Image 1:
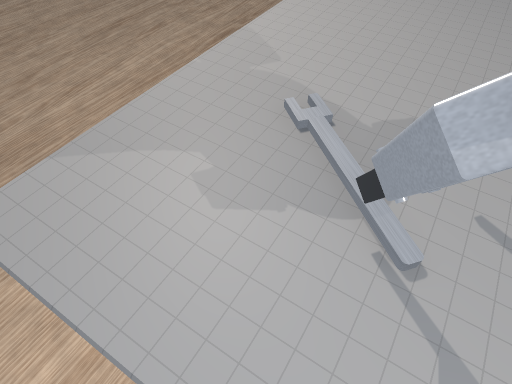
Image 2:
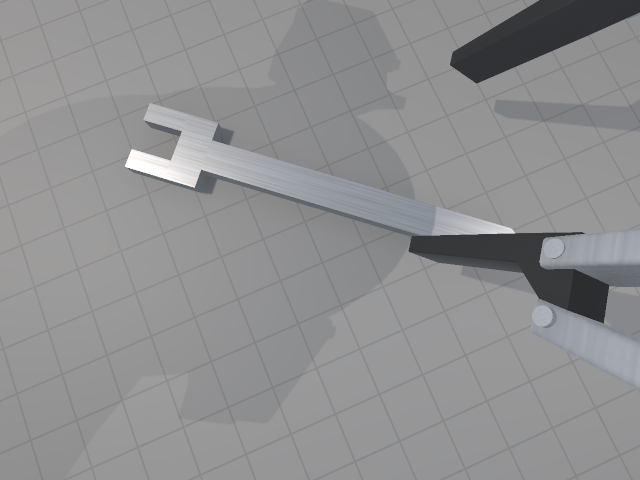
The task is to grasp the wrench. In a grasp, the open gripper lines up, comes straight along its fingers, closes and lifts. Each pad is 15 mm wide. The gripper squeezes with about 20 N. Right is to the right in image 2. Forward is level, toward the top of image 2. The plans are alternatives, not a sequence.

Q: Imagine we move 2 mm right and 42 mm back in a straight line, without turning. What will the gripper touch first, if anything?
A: Nothing

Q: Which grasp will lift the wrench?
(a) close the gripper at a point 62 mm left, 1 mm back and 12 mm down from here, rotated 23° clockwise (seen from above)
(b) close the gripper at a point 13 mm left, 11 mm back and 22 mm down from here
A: (b)

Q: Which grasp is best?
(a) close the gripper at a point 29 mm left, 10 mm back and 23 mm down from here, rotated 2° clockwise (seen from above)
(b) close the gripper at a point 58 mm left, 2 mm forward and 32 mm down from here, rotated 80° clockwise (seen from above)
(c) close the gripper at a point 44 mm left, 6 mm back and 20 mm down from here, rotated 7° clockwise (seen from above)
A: (a)

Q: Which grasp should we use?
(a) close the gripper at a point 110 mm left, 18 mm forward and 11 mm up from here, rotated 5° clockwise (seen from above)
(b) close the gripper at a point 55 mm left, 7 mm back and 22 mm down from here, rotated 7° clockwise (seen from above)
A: (b)

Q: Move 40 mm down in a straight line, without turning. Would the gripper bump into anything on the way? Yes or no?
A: Yes

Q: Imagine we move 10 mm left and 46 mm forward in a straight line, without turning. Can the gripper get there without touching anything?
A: Yes
